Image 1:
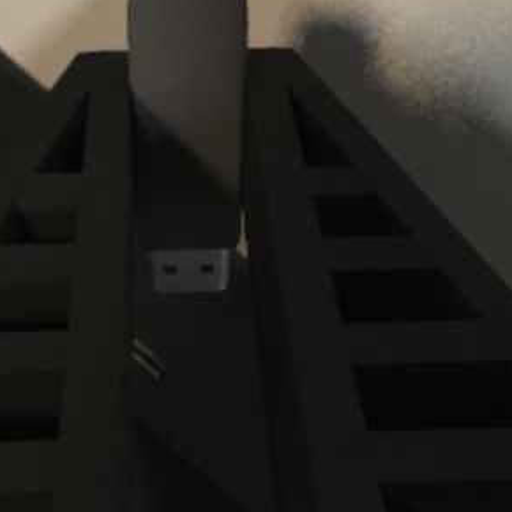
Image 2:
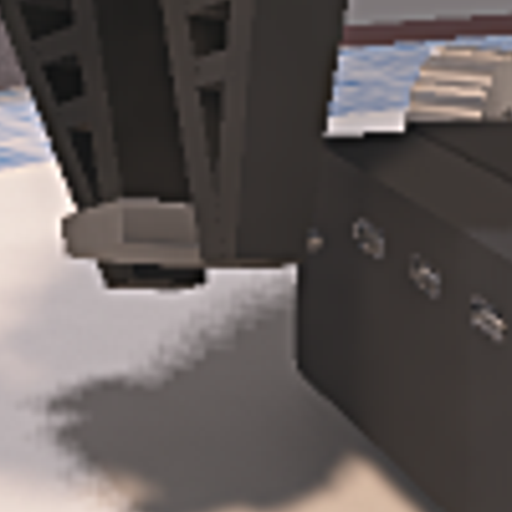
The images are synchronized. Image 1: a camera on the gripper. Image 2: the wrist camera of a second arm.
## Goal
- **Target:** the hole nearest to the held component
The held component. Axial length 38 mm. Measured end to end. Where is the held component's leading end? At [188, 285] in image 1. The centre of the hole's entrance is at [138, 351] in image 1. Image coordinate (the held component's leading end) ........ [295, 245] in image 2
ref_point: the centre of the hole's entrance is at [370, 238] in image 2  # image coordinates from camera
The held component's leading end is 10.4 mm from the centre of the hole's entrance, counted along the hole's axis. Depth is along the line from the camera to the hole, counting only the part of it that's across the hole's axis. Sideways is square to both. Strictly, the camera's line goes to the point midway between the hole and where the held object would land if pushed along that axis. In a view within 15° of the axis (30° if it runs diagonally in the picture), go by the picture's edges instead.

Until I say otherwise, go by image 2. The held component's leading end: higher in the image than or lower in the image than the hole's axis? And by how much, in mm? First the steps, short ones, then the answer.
Tip at [295, 245], hole at [370, 238]
Gap along the axis ≈ 10.4 mm
Pushed straight in, it lands at [372, 239]
Its miss has a component of 1.5 px toward the bottom of the picture
Scale that way ≈ 7.57 px/mm
Offset = 1.5 / 7.57 = 0.2 mm
=> 0.2 mm lower
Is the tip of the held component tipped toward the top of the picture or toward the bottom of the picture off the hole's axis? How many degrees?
6 deg down
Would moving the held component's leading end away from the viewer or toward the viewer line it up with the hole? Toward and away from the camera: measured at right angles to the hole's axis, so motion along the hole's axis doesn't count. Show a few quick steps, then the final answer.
Image 2: tip at [295, 245], hole at [370, 238]
Image 1: tip at [188, 285], hole at [138, 351]
Let g be the gap along the axis, d the offset away from image 2's camera, and s the offset downward in image 2
s ≈ 0.2 mm
In image 2 it looks 9.5 mm out along the axis: 0.93 g + 0.36 d = 9.5
In image 1 it looks -0.8 mm across the axis (right is positive): 0.94 d - 0.35 s = -0.8
Solving: g = 10.5 mm, d = -0.8 mm
=> away
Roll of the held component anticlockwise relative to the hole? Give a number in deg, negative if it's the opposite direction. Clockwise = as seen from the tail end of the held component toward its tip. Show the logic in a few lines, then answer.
Across its tip, its midline runs from [294, 236] to [296, 254]
Matched to the hole, that would run from [297, 236] to [293, 254]
So it's rolled about 25° anticlockwise
=> 25
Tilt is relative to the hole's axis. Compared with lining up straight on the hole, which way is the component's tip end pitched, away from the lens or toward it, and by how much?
Away from the lens, 34°
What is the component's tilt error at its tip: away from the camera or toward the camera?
The tip is off by 34° away from the camera.
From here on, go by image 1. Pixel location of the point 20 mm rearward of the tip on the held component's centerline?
[187, 125]
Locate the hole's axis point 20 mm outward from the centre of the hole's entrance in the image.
[248, 228]
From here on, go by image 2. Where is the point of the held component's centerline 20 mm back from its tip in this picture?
[193, 236]
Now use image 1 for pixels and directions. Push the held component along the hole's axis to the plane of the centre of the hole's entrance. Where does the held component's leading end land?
[133, 346]
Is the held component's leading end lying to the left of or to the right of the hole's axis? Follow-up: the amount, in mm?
0.8 mm left
